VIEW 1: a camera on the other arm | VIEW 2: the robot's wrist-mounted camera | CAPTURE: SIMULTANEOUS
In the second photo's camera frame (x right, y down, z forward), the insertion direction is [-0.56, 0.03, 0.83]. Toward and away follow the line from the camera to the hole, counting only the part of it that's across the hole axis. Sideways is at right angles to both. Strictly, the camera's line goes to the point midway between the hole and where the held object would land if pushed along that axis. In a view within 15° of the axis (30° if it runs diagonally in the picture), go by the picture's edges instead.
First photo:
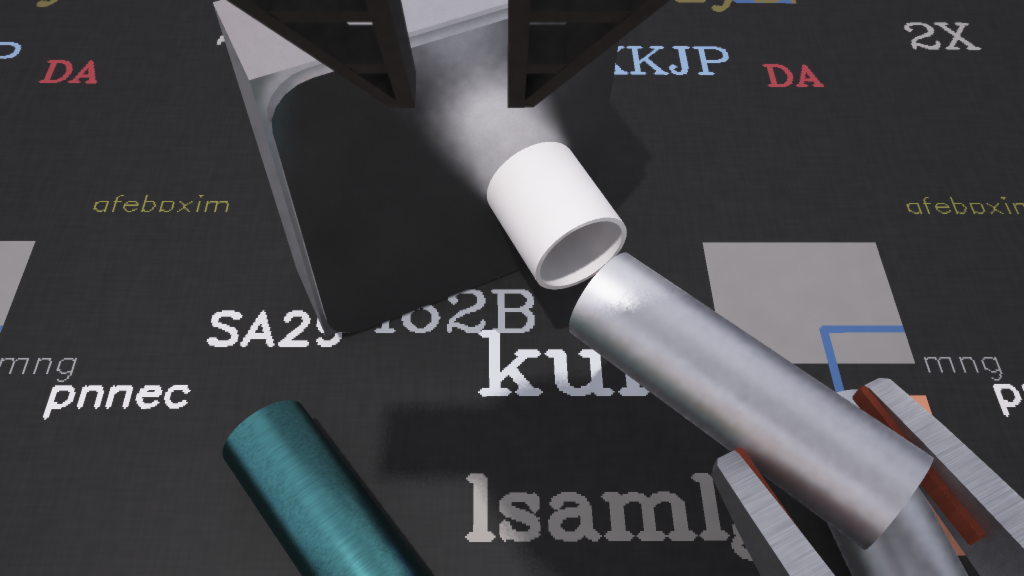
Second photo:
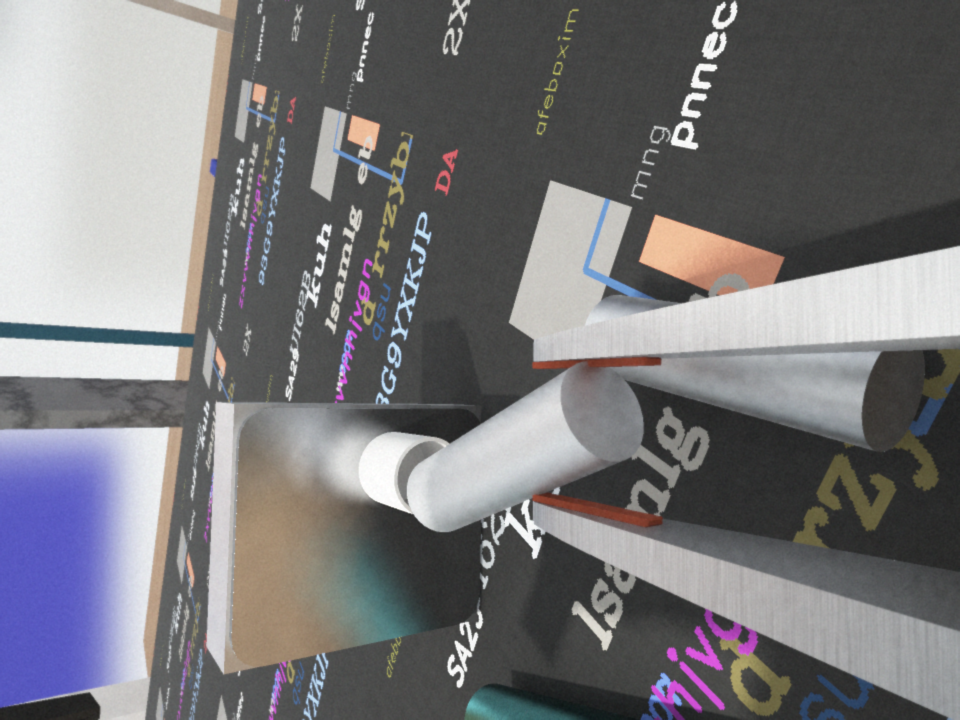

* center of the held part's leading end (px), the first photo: (600, 294)
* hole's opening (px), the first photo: (581, 254)
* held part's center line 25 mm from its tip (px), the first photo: (680, 350)
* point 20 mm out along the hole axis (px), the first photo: (619, 310)
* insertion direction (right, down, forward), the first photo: [-0.44, -0.74, 0.50]
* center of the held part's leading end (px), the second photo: (441, 493)
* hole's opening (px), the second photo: (429, 476)
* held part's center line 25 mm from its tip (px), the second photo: (479, 474)
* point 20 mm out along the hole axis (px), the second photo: (459, 483)
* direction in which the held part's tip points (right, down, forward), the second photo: [-0.51, 0.40, 0.76]
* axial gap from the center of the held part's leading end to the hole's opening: 15.6 mm
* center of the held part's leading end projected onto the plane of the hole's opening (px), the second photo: (419, 487)
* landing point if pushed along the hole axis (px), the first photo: (570, 250)
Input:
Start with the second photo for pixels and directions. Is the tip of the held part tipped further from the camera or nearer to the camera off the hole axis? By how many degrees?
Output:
further, 7°
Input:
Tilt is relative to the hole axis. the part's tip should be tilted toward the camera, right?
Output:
yes
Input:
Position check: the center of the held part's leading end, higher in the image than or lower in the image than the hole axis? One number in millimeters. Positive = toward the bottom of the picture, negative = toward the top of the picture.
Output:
4.7
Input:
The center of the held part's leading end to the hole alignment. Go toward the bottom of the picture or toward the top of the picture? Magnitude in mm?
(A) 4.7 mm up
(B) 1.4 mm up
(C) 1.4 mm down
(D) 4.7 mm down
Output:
A
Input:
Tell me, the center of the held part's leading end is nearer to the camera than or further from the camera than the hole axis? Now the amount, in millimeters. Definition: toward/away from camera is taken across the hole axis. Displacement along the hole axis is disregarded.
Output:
nearer, 3.0 mm
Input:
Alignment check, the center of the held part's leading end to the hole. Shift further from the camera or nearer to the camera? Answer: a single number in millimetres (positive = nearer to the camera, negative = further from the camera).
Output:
-3.0
